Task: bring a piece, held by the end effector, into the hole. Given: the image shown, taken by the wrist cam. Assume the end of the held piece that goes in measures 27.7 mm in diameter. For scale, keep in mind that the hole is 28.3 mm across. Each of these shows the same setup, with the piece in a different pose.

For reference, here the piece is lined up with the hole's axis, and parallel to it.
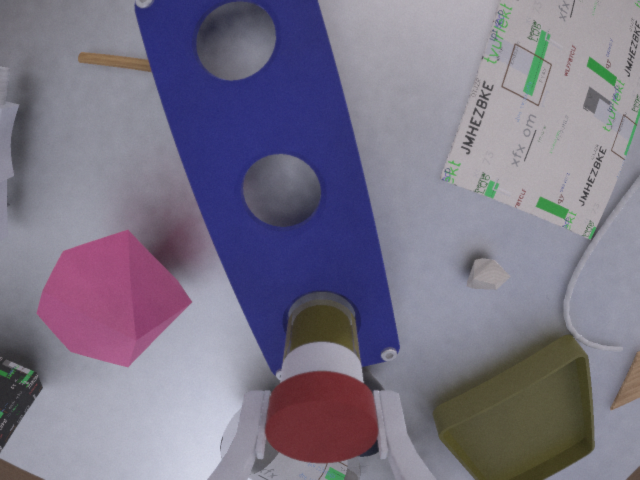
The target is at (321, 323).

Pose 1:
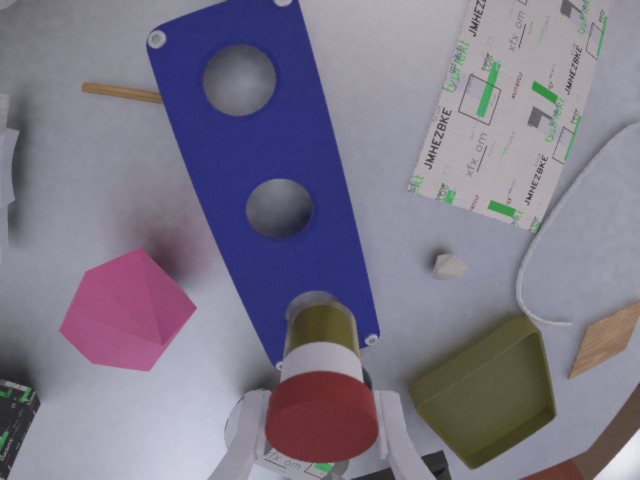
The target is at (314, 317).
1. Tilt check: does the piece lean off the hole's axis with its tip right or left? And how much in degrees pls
8 degrees right
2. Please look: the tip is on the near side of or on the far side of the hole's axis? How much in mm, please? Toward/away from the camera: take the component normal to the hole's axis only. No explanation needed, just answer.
14 mm to the near side
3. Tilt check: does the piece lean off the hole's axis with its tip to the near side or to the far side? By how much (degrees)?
2 degrees to the far side
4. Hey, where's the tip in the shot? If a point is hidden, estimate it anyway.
(321, 326)
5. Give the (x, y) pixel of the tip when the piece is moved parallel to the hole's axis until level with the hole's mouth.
(314, 293)

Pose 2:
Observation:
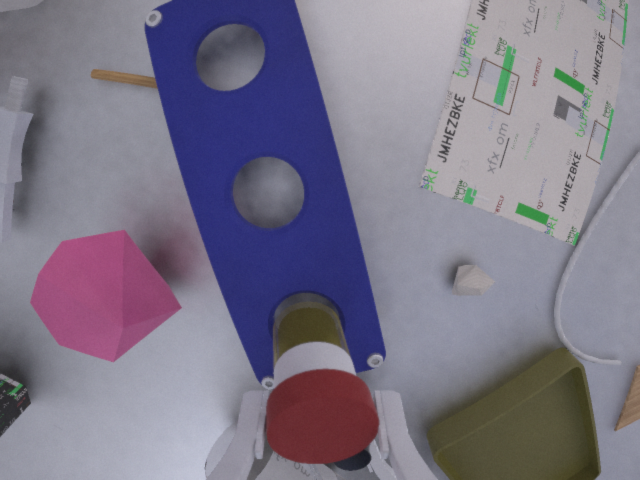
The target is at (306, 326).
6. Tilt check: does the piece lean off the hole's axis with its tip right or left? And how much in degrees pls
8 degrees left
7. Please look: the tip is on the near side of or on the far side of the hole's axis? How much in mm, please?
0 mm
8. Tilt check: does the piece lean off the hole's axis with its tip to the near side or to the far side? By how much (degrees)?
6 degrees to the near side
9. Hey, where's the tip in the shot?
(306, 329)
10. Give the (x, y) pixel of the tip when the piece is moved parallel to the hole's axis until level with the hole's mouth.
(307, 325)

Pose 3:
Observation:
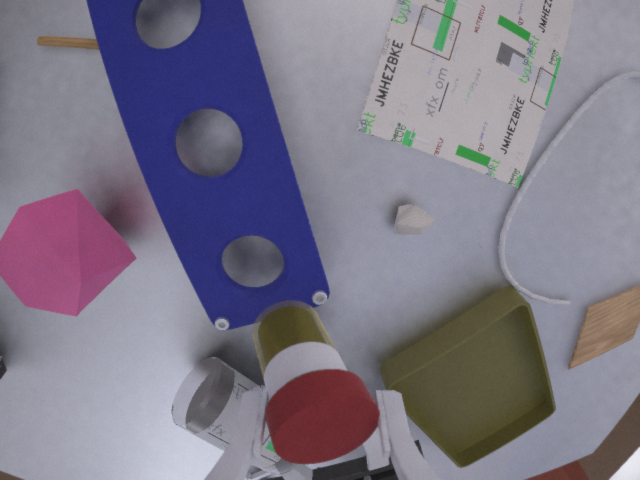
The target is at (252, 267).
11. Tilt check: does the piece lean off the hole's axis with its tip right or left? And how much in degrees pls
12 degrees left
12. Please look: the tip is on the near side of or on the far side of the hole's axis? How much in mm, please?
14 mm to the far side
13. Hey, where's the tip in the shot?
(286, 327)
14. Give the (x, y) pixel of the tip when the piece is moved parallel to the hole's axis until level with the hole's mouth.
(284, 295)

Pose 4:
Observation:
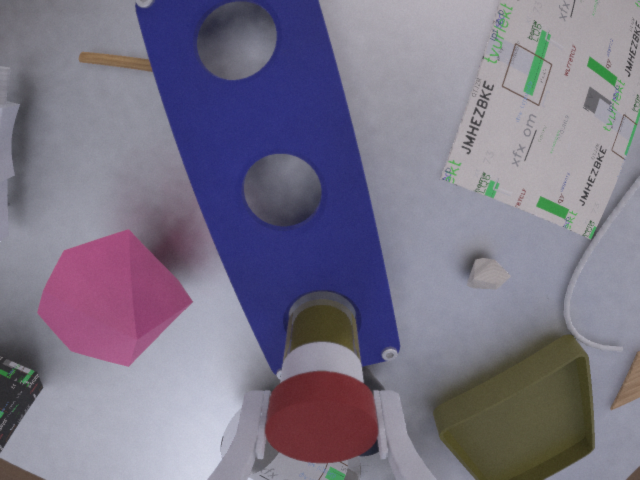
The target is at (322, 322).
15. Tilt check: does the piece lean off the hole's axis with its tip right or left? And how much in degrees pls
0 degrees
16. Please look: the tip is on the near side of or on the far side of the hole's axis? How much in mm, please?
0 mm
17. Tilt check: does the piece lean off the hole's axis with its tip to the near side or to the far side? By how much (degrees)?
0 degrees
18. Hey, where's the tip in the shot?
(322, 325)
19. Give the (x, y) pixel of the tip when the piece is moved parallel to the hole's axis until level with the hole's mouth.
(322, 323)

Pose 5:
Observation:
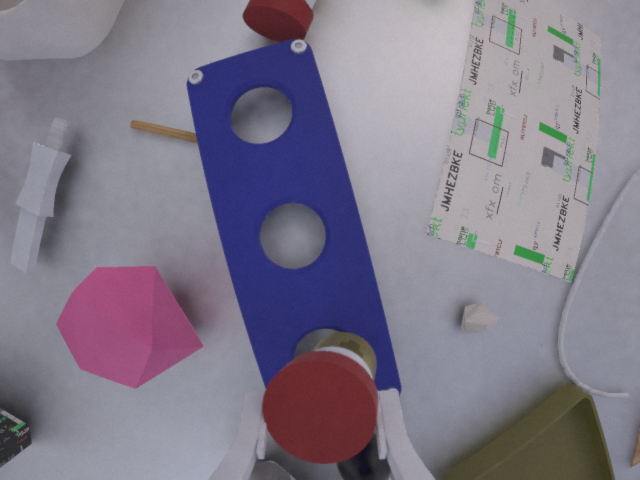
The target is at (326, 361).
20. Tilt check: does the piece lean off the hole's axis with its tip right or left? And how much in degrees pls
11 degrees right
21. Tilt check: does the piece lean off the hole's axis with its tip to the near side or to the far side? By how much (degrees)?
6 degrees to the far side
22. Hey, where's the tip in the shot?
(344, 363)
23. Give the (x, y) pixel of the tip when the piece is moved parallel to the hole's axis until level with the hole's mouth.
(343, 359)

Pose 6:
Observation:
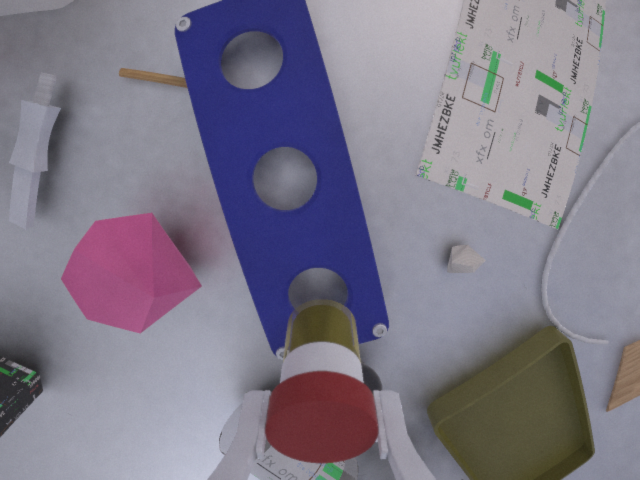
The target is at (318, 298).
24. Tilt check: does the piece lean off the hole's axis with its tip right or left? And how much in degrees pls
1 degree right
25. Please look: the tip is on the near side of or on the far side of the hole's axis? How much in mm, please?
3 mm to the far side
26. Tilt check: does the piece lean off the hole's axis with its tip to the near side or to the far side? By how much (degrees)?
10 degrees to the near side
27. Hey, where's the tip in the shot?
(321, 326)
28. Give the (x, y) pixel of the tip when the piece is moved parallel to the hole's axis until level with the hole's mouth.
(320, 303)

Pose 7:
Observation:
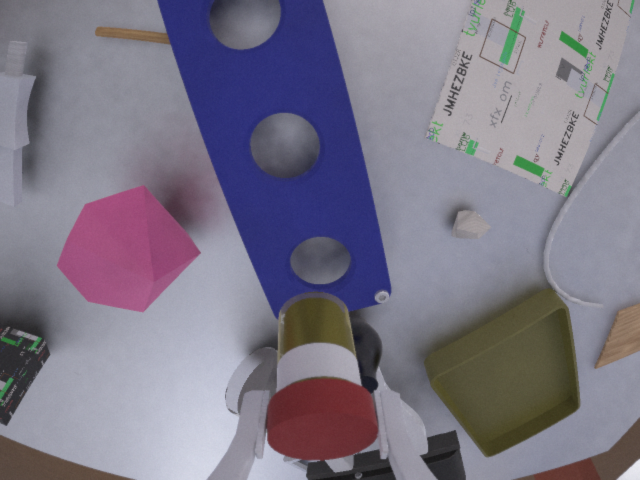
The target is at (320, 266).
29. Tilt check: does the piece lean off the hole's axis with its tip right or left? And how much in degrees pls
2 degrees left
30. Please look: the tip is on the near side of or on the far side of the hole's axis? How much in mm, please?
6 mm to the far side
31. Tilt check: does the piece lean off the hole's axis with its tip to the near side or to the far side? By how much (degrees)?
5 degrees to the near side
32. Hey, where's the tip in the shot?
(313, 316)
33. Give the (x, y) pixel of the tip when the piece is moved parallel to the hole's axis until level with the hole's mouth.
(313, 277)
